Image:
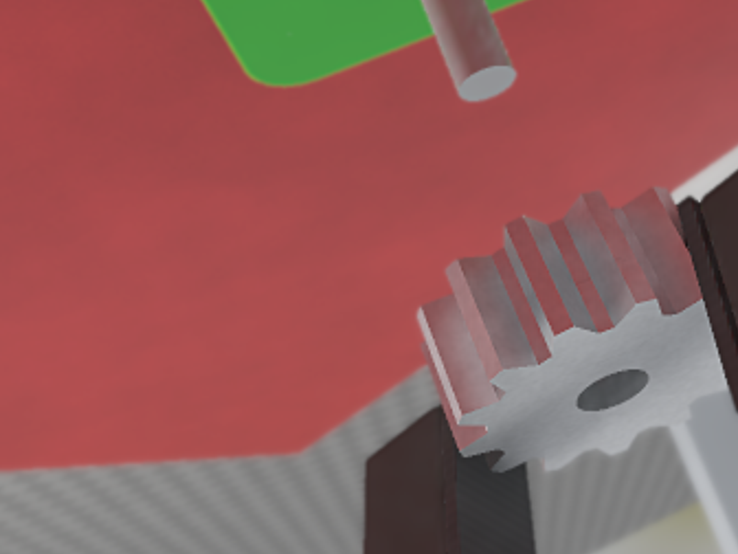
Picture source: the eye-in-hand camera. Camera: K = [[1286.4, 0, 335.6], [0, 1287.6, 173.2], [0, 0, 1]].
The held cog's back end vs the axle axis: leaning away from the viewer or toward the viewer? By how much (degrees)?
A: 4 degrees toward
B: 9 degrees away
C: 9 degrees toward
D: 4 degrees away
C
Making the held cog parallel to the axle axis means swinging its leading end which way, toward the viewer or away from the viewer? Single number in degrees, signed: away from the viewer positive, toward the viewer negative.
-9
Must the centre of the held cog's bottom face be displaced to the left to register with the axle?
no
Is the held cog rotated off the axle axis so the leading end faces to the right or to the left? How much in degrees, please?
left, 2 degrees
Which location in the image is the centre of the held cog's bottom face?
(564, 286)
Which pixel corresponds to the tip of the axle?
(487, 83)
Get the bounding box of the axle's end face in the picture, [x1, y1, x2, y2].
[458, 65, 515, 100]
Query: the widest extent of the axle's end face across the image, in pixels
61 px
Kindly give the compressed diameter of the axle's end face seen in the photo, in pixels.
29 px
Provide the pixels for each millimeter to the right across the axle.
9.4
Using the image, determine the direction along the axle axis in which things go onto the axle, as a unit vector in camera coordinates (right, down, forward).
[-0.28, -0.84, 0.46]
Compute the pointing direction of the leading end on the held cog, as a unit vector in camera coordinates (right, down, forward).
[-0.27, -0.76, 0.59]
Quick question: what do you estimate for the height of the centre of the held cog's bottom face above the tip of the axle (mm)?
24 mm
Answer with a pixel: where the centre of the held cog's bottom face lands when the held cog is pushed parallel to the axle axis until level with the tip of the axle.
(482, 87)
